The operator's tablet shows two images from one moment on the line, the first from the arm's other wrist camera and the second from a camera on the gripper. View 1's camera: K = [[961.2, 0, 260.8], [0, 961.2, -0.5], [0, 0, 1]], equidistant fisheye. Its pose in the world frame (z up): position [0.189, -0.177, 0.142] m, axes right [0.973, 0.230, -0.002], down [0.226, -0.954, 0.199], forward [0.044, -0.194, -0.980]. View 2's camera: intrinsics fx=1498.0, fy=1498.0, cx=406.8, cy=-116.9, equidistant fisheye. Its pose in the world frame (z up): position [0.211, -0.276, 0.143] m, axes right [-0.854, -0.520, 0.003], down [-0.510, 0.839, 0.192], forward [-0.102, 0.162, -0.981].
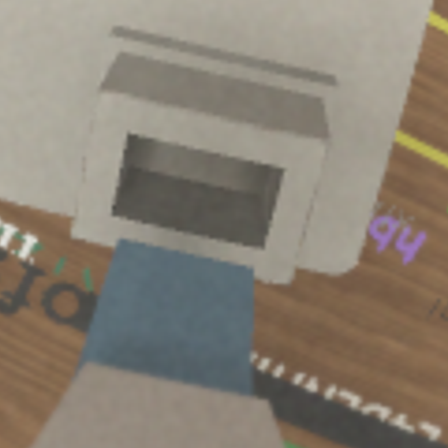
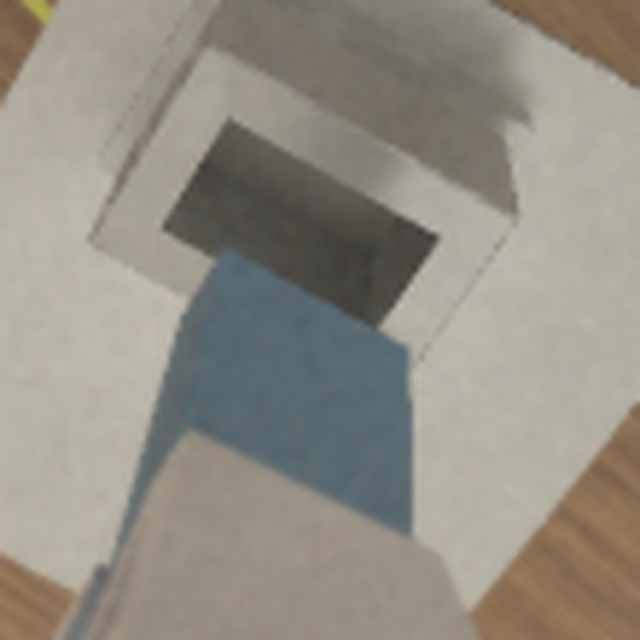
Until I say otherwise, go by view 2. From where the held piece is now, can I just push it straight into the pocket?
Yes. It's lined up and straight, so guide it straight in.

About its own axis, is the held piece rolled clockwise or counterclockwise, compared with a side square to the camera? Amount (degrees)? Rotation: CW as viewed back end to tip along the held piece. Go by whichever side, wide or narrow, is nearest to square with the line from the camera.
Clockwise, 23°
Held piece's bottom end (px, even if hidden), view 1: (181, 274)
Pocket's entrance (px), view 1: (196, 192)
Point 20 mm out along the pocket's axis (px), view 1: (185, 263)
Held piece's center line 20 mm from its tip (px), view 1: (164, 374)
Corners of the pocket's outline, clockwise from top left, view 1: (127, 132), (285, 168), (263, 249), (110, 215)
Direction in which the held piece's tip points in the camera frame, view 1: [0.00, -0.21, 0.98]
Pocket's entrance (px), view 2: (299, 234)
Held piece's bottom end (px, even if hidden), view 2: (296, 327)
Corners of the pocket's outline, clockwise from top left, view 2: (227, 117), (441, 237), (368, 343), (159, 229)
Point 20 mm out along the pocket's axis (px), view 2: (282, 348)
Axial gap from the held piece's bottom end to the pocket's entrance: 19.4 mm
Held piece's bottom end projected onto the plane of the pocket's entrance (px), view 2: (311, 218)
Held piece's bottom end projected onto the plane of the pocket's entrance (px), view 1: (193, 204)
